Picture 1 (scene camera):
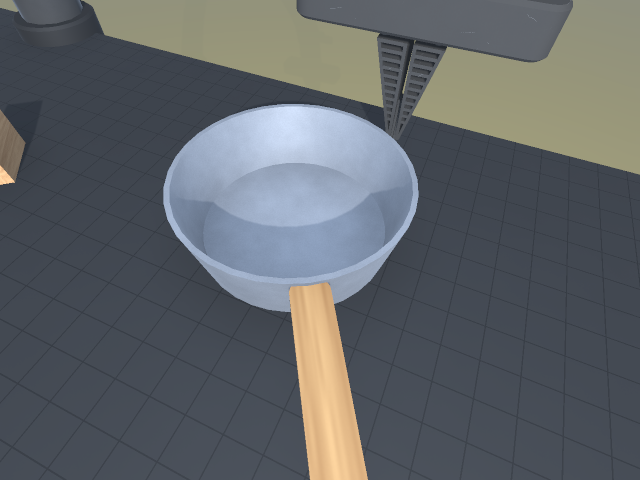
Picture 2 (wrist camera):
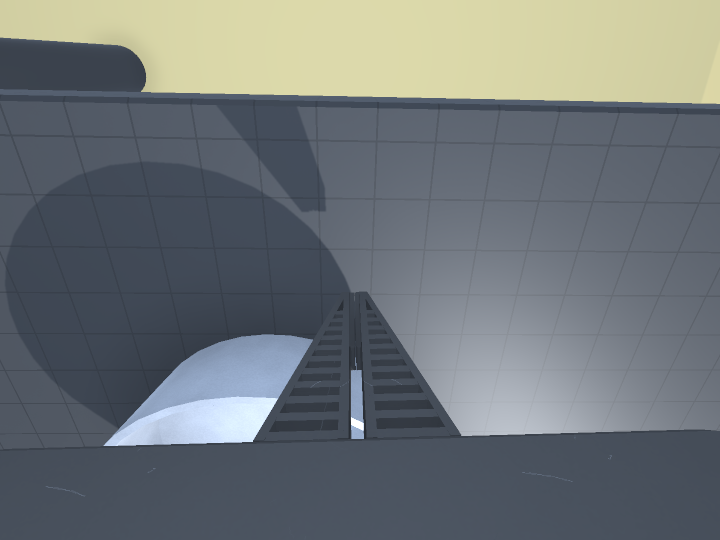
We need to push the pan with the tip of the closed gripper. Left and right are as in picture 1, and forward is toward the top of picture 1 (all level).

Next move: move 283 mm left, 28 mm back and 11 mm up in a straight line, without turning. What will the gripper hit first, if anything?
The pan
